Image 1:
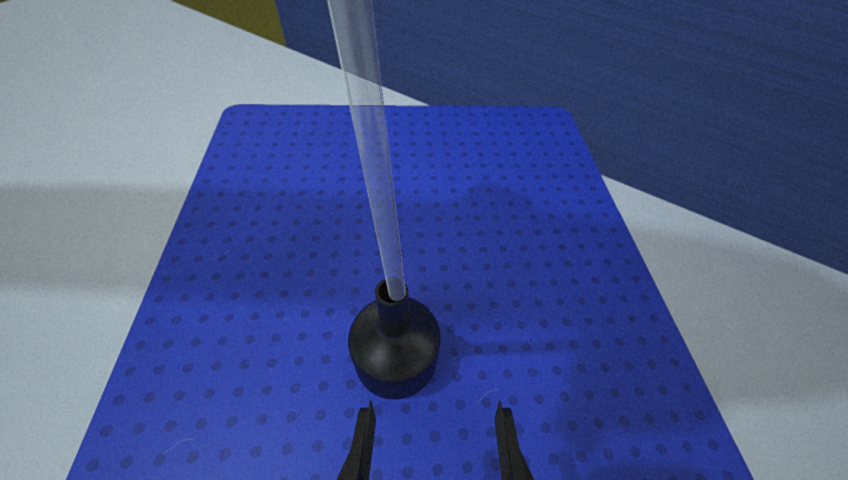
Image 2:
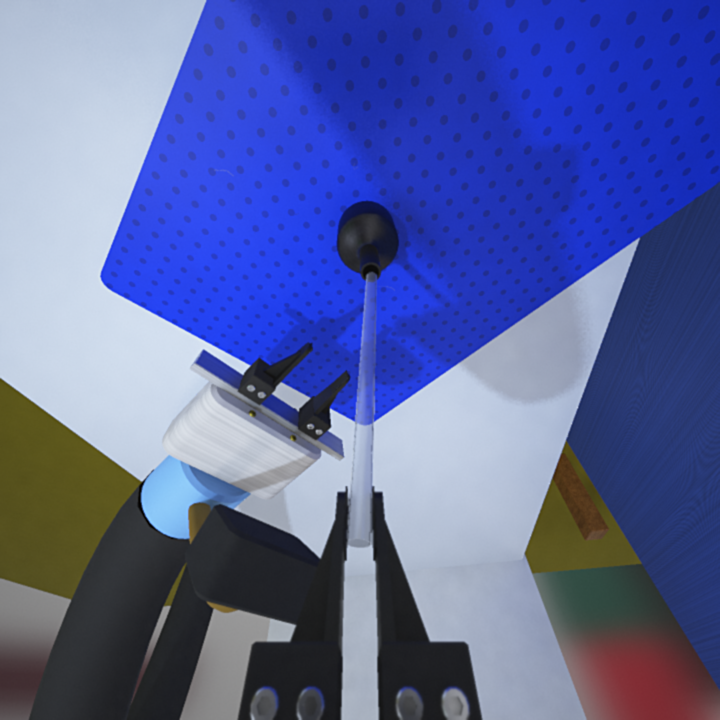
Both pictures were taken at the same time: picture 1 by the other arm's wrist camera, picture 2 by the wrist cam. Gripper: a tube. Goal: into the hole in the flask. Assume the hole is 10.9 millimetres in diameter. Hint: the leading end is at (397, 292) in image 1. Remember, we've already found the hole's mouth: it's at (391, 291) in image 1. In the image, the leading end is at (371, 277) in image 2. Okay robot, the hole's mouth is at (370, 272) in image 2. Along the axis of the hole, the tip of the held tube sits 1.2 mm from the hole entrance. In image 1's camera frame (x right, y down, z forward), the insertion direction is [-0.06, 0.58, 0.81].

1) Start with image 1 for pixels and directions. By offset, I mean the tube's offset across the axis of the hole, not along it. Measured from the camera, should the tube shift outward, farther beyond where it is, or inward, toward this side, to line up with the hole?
Outward

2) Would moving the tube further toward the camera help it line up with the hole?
No

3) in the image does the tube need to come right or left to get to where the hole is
left

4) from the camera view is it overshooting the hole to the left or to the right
to the right

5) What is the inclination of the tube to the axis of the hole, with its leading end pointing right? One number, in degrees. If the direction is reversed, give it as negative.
+3

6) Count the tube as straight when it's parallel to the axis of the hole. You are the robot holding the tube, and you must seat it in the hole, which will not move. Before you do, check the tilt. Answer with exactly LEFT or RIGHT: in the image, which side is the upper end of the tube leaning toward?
LEFT

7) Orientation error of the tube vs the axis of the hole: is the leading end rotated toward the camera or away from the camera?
Away

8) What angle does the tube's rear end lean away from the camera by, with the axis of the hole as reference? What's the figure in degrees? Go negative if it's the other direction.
-3
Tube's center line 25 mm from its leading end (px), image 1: (392, 261)
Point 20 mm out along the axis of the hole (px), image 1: (389, 263)
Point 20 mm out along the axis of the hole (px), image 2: (372, 287)
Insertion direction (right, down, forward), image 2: [-0.02, -0.65, 0.76]
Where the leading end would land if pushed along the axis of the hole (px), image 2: (371, 276)
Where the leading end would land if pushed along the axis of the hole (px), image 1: (397, 294)
